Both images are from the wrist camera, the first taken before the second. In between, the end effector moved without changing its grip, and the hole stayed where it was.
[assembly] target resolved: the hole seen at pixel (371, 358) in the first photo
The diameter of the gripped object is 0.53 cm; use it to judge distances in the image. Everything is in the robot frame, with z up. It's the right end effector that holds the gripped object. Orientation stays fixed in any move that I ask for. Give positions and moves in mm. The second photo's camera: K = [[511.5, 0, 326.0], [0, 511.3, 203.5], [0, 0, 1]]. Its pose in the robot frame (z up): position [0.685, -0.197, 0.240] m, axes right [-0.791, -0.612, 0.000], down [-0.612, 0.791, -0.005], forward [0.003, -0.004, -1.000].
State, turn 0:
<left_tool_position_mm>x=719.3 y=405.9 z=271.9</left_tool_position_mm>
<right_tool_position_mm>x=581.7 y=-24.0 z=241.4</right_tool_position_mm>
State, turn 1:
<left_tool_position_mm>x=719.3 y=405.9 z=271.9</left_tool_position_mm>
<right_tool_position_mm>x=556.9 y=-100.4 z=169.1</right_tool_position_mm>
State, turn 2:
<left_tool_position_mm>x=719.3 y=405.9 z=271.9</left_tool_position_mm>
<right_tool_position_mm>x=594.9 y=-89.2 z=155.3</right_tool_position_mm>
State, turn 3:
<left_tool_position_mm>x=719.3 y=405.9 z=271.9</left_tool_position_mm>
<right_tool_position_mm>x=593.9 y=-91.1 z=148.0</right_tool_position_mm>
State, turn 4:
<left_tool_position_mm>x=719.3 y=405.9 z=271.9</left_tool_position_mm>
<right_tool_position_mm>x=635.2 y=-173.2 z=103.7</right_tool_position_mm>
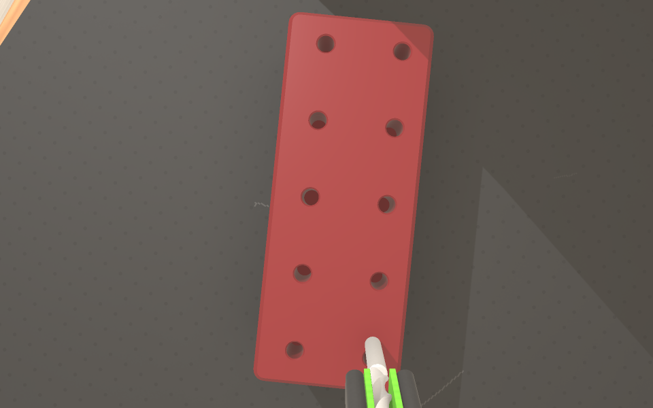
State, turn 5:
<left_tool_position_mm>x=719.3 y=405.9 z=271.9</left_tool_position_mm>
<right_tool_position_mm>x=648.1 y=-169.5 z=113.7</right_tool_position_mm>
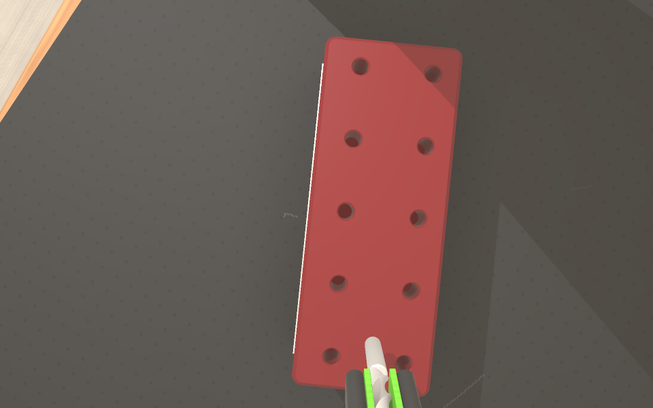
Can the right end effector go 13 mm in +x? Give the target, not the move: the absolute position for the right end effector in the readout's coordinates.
x=661.1 y=-169.5 z=113.7
